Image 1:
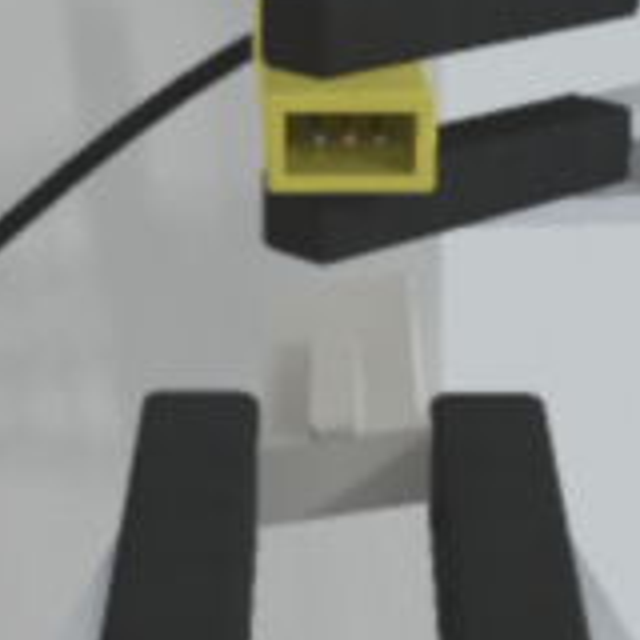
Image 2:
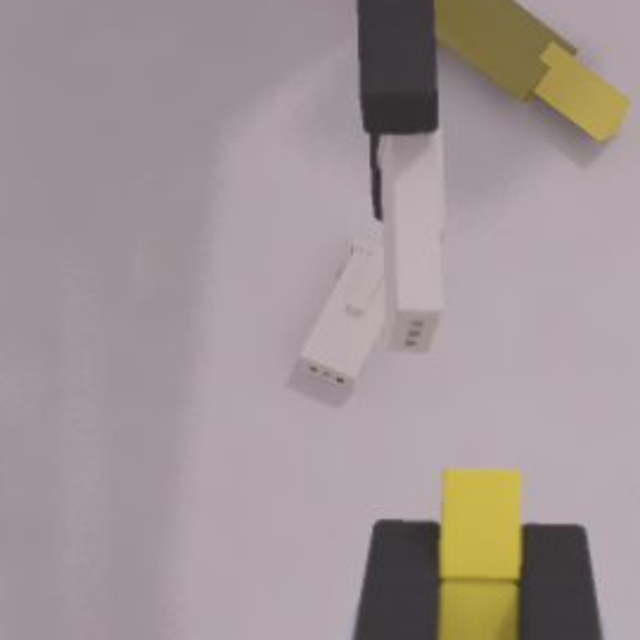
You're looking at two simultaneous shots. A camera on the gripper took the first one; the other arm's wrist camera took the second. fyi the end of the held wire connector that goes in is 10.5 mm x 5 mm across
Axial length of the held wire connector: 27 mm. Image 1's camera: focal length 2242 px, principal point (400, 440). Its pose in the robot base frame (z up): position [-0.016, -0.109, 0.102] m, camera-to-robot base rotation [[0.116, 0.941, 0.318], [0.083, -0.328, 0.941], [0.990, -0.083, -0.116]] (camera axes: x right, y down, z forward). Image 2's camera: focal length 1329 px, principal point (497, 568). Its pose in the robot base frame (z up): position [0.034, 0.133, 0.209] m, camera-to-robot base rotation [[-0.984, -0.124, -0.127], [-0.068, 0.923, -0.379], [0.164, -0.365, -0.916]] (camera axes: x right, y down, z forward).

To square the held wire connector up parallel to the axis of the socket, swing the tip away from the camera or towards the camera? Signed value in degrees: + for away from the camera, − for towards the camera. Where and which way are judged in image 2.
3
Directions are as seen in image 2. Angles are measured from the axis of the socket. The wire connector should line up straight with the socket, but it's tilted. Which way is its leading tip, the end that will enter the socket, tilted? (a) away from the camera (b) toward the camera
b
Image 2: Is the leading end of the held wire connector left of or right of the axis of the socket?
left
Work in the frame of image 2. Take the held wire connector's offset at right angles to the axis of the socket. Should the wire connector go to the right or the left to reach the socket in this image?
The right
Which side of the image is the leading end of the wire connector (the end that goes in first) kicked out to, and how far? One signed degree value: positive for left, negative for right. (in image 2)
-4°
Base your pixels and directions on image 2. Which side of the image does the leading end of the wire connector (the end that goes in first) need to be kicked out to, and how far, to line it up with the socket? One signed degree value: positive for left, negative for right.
4°
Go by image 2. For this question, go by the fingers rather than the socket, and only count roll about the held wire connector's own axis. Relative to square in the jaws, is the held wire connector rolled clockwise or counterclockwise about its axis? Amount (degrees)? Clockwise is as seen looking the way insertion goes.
counterclockwise, 10°
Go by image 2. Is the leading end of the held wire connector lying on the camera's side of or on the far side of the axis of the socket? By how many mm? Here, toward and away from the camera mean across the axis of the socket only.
far side, 1.8 mm
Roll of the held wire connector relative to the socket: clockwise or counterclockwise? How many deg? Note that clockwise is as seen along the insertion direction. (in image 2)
counterclockwise, 10°
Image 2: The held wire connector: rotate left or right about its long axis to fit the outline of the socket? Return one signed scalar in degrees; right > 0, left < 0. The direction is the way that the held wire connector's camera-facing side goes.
-10
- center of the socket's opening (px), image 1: (351, 144)
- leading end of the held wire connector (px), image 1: (343, 311)
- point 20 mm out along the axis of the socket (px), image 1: (367, 214)
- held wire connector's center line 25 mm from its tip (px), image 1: (344, 462)
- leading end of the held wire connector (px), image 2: (414, 333)
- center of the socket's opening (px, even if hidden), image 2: (481, 485)
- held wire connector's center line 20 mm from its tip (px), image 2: (408, 178)
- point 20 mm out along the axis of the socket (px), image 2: (485, 315)
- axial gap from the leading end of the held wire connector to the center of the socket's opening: 18.2 mm
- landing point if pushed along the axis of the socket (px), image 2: (408, 487)
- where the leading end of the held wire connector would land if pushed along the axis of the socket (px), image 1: (331, 239)
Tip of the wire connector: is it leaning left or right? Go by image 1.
Right.
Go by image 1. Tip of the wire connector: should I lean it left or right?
Left.
